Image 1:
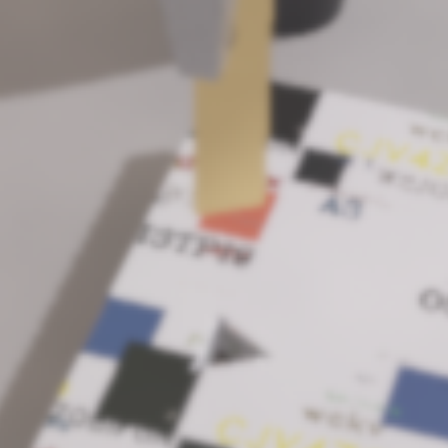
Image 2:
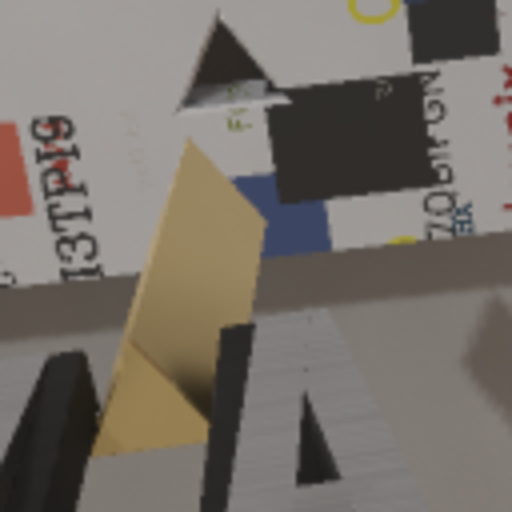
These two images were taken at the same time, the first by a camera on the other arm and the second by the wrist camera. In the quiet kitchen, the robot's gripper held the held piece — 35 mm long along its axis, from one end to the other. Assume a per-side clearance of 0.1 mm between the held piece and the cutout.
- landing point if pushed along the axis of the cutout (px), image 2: (224,84)
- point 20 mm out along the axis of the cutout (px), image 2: (212,155)
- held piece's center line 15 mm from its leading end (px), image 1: (225,104)
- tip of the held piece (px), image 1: (224,197)
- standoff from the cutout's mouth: 27.1 mm
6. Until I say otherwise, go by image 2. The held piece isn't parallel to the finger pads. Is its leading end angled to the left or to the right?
right
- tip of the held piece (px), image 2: (202,197)
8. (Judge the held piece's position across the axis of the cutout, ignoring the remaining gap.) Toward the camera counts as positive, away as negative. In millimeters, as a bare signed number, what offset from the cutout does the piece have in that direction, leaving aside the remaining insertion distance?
-0.8
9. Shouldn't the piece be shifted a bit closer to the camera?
Yes
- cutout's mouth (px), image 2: (228,76)
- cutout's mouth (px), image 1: (227,346)
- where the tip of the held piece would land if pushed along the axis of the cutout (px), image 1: (223,342)
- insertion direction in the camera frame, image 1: [-0.05, 0.66, 0.75]
